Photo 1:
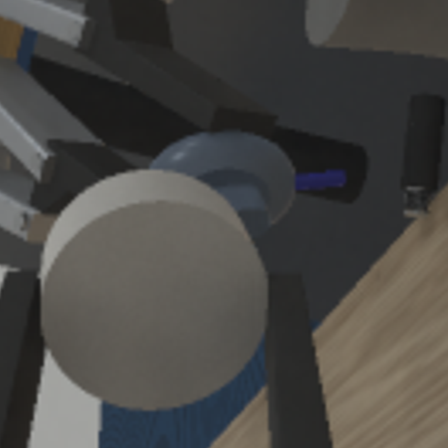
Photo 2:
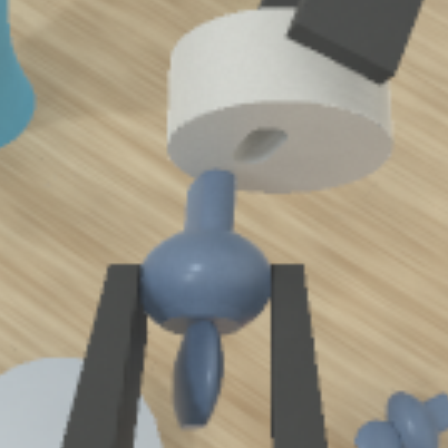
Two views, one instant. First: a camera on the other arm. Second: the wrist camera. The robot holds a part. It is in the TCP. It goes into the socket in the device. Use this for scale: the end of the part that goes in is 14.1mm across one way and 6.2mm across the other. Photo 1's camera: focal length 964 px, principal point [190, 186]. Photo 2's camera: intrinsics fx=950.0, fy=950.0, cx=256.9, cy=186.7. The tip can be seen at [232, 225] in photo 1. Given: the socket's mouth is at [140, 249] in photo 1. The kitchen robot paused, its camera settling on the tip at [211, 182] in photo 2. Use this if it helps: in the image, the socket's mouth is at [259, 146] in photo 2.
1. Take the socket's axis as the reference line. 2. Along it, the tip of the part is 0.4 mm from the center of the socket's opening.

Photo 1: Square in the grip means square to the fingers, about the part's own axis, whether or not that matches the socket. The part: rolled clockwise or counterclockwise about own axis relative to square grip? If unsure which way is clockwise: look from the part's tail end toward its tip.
Clockwise
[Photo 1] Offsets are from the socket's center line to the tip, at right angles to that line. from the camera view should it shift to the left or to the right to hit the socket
to the left
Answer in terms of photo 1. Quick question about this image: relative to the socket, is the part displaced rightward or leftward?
It's displaced rightward.
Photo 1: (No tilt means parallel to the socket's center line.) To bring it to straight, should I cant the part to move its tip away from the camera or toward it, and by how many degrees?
Tip toward the camera, 1.9°
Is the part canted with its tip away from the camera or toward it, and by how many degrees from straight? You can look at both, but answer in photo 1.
Tip away from the camera, 1.9°
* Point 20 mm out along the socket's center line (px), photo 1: [132, 210]
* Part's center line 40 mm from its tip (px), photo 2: [194, 411]
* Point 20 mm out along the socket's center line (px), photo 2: [259, 263]
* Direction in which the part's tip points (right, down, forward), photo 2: [0.05, -0.93, 0.36]
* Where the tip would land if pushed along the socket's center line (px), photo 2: [211, 180]
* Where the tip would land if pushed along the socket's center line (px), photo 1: [233, 226]
